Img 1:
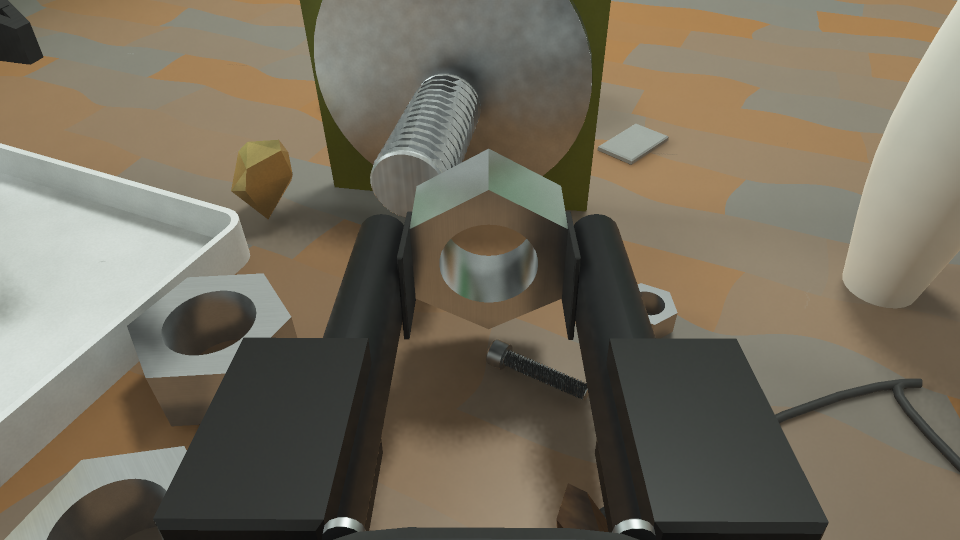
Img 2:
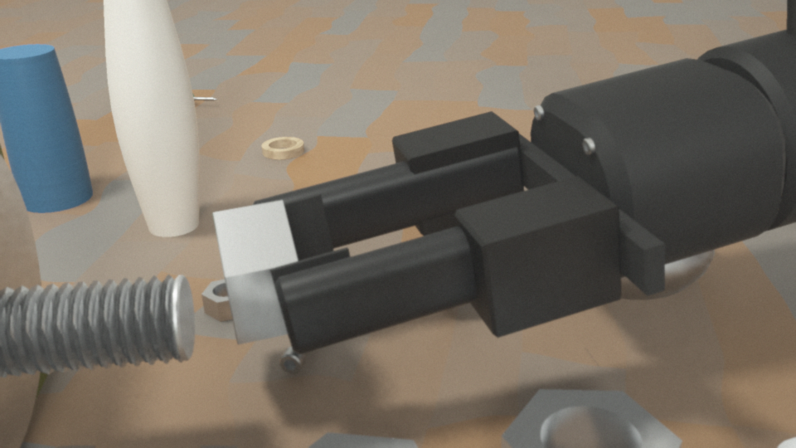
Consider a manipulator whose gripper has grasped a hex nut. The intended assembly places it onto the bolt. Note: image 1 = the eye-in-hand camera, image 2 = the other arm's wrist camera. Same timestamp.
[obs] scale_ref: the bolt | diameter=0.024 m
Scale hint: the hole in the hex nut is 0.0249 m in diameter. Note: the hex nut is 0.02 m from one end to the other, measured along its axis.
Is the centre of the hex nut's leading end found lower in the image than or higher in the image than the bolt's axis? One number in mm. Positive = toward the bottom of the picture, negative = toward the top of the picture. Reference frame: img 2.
-10

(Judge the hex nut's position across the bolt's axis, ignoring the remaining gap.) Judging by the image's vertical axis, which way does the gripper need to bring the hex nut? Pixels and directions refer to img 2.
Down

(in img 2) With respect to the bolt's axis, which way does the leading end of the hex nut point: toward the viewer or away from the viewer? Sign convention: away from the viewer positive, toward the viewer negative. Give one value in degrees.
-8

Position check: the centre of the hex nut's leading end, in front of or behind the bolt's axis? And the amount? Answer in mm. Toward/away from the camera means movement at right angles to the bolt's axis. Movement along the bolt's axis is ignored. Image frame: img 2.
Behind, 23 mm

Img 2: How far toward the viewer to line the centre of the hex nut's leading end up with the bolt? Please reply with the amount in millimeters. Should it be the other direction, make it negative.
23

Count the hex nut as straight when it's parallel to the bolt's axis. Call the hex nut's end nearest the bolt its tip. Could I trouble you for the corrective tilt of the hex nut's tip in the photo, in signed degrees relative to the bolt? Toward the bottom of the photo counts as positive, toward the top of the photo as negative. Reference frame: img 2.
-7°

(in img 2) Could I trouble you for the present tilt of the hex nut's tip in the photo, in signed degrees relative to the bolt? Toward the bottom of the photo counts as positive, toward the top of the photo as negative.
+7°

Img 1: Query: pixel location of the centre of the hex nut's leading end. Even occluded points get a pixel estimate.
(488, 220)

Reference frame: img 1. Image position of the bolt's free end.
(408, 187)

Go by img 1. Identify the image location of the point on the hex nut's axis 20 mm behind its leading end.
(488, 264)

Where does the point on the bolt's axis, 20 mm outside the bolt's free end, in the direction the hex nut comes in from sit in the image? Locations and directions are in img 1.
(388, 228)

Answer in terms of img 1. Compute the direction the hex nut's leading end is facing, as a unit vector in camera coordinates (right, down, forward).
[0.01, -0.62, 0.78]

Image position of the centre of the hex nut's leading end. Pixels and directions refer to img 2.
(224, 279)

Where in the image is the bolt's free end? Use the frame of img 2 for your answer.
(187, 317)

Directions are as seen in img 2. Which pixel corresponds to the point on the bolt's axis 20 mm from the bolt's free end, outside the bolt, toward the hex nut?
(262, 311)

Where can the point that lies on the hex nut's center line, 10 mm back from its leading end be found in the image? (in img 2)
(258, 273)

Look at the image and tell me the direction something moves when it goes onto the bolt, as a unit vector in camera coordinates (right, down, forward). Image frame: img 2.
[-0.99, 0.07, -0.08]

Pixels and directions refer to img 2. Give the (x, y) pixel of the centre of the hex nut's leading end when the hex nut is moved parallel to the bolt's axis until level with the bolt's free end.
(199, 281)

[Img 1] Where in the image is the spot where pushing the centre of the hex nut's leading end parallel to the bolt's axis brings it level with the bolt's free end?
(493, 204)

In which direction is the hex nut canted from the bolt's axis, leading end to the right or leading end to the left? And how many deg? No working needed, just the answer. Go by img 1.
Left, 9°

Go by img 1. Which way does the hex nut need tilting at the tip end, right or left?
Right
